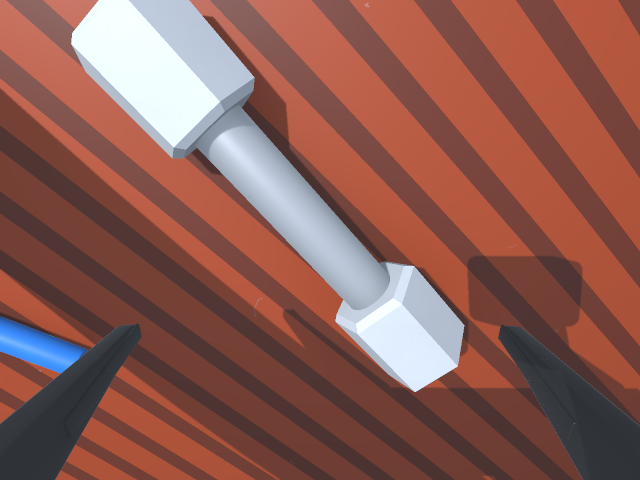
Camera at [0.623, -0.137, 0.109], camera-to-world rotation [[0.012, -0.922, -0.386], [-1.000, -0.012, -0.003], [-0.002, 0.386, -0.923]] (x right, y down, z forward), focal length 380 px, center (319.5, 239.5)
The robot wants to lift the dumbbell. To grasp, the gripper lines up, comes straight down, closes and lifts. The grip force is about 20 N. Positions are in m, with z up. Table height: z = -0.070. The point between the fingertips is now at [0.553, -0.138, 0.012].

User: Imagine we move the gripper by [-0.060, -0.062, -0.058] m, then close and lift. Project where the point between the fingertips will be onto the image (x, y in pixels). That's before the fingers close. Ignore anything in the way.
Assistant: [441, 360]

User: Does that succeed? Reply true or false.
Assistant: false

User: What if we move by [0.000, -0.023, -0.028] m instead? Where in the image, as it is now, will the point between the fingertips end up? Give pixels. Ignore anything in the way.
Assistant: [381, 285]

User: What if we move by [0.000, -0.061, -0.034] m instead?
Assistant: [476, 279]

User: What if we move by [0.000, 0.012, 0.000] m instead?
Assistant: [279, 329]

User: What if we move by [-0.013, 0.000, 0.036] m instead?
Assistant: [319, 469]

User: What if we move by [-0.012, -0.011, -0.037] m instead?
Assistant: [345, 301]

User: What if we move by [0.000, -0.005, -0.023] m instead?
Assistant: [332, 292]

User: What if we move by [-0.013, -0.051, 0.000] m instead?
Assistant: [479, 367]

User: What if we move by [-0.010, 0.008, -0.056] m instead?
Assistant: [301, 274]
